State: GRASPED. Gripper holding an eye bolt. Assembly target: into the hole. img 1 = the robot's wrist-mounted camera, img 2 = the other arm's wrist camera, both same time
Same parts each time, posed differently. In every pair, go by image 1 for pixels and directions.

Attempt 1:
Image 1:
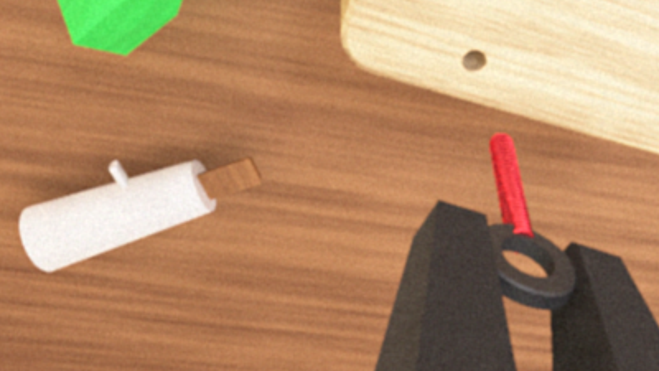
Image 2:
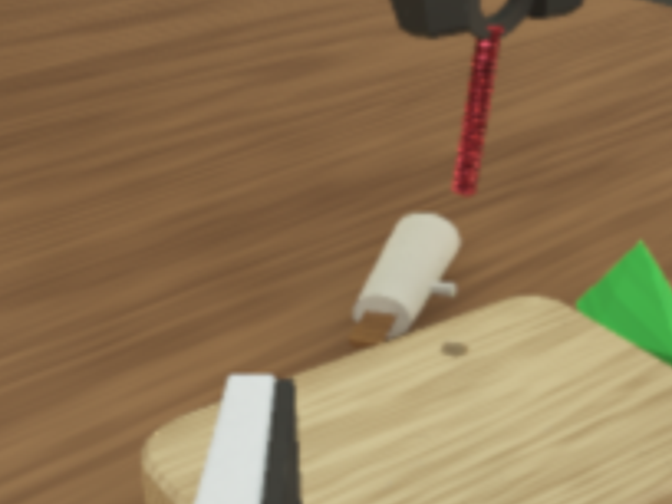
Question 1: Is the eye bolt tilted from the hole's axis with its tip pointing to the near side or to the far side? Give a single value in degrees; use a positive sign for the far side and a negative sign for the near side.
6
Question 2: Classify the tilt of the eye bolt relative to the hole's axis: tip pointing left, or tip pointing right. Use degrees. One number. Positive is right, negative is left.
2
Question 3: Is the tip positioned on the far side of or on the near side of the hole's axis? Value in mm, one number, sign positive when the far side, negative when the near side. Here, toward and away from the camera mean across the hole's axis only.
-0.8
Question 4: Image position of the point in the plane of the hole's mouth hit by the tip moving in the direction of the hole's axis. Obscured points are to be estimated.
(476, 56)

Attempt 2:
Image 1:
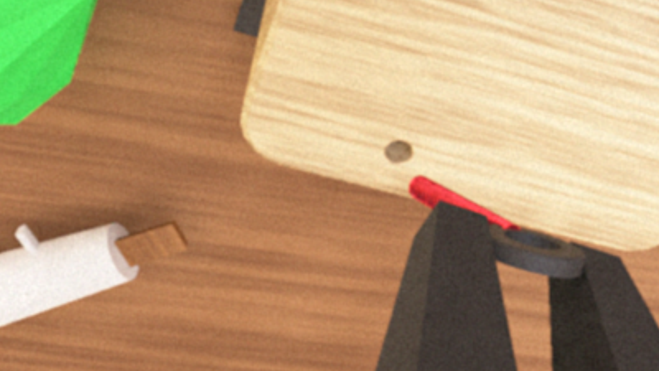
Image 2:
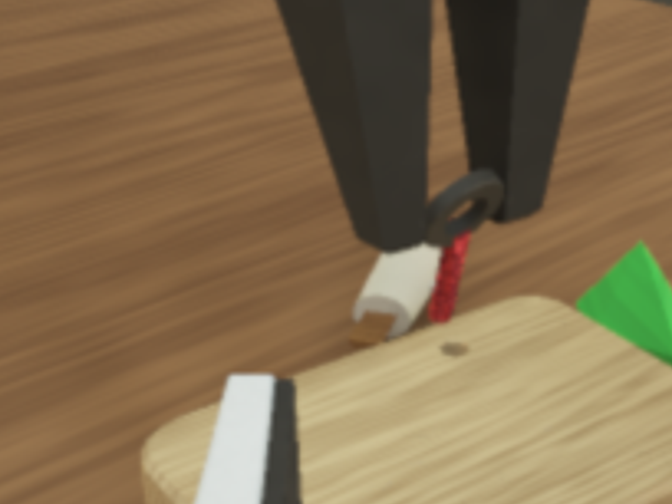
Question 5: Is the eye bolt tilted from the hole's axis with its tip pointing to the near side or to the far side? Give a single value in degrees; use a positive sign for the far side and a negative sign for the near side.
21
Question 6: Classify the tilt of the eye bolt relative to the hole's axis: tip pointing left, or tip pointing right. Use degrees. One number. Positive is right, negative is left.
-26
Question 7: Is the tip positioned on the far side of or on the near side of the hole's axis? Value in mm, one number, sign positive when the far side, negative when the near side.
1.3
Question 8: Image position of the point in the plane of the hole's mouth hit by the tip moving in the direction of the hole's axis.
(416, 157)
